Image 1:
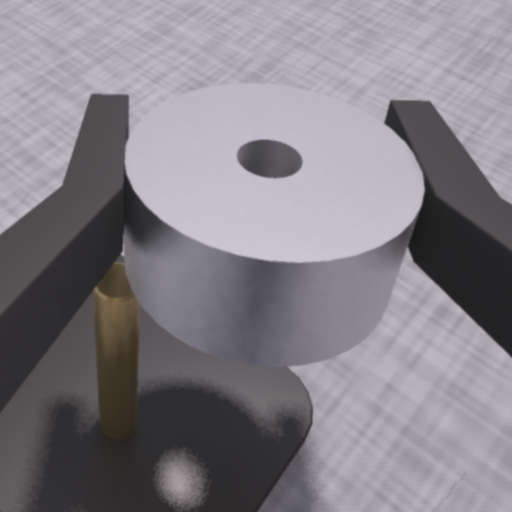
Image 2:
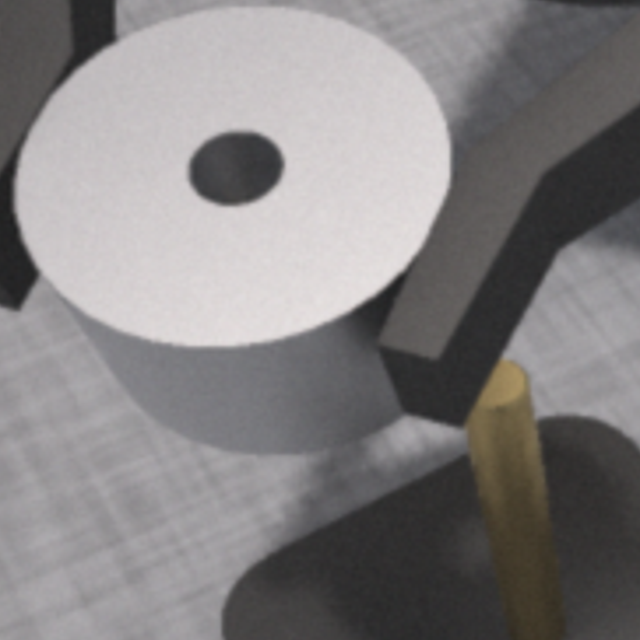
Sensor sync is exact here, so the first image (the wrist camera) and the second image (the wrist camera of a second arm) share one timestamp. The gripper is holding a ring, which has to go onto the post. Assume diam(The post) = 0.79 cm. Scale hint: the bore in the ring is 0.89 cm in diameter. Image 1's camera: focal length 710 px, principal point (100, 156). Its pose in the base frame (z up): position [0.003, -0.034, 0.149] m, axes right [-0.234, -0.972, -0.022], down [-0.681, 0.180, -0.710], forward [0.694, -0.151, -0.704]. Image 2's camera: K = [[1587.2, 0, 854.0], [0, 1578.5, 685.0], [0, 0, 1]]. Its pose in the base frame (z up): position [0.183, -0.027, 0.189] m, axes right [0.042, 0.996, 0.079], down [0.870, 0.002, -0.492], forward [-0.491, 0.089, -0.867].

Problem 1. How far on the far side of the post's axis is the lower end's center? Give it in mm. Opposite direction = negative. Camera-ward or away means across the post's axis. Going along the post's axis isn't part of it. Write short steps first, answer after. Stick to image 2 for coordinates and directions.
Image 2: lower end at (294, 293), post at (492, 382)
Image 1: lower end at (253, 260), post at (116, 280)
Let g be the gap along the axis, d the offset away from image 2's camera, and s the offset to the right in image 2
s ≈ -17.7 mm
In image 2 it looks 11.9 mm out along the axis: 0.65 g + 0.75 d + 0.06 s = 11.9
In image 1 it looks 2.9 mm out along the axis: 0.58 g - 0.71 d - 0.41 s = 2.9
Solving: g = 6.6 mm, d = 11.5 mm
So: +11.5
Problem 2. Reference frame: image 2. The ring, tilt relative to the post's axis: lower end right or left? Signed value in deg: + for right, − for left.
+4
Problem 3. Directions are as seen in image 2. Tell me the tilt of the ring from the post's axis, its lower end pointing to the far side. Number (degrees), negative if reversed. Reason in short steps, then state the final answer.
If it were straight, the ring would be seen about 45° from end-on
It's seen about 39° from end-on
Its upper end leans 45 - 39 = 6° to the near side, so its lower end points to the far side
So: +6
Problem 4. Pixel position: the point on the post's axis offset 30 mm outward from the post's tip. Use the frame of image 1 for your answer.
(115, 146)
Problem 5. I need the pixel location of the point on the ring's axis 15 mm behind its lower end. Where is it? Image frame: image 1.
(265, 184)
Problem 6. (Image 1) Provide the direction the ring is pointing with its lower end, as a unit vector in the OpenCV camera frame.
[0.02, 0.80, 0.60]
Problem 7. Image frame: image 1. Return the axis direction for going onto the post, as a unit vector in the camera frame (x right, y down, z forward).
[0.02, 0.71, 0.70]
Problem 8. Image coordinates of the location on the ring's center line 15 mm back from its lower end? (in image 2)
(250, 200)
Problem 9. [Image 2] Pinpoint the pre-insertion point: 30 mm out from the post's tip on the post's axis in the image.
(453, 167)
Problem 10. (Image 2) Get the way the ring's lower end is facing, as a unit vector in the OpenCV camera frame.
[-0.05, 0.37, 0.93]
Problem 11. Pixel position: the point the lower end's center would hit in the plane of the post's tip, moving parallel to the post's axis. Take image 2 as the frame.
(307, 335)
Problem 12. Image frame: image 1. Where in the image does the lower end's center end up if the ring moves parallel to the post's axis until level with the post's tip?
(248, 284)
